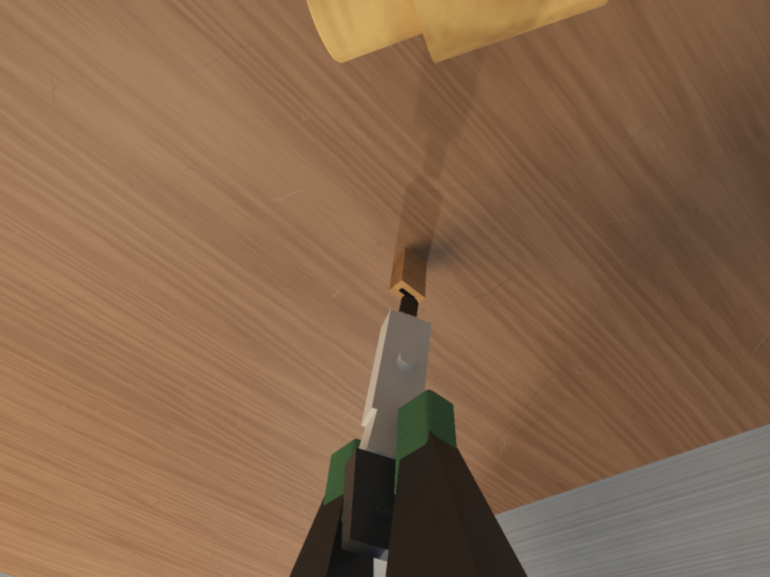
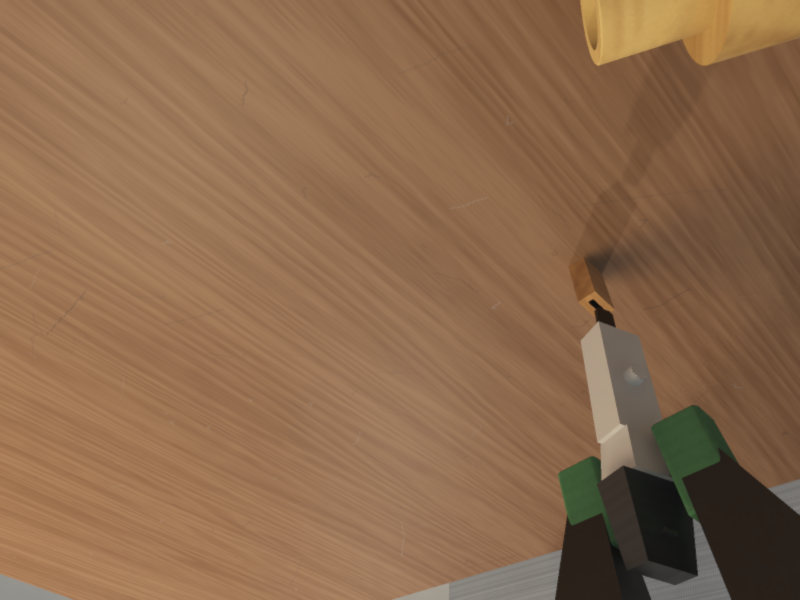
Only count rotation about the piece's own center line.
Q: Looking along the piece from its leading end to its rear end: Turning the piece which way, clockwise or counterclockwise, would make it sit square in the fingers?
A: counterclockwise
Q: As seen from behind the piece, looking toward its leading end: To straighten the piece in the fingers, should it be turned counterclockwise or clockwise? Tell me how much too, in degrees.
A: clockwise, 22°
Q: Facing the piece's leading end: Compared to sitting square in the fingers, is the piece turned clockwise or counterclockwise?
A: clockwise
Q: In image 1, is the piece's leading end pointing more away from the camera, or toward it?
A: away
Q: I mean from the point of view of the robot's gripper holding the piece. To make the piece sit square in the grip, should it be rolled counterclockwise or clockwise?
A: clockwise
